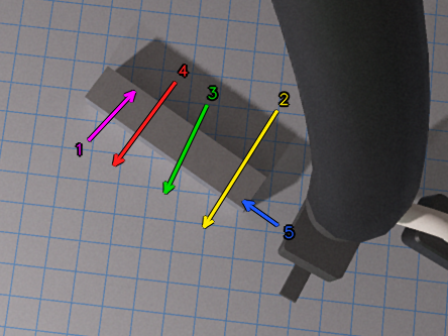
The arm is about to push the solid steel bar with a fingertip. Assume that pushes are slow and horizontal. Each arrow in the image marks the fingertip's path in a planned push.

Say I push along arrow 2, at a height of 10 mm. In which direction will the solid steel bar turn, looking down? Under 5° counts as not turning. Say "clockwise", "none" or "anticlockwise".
clockwise
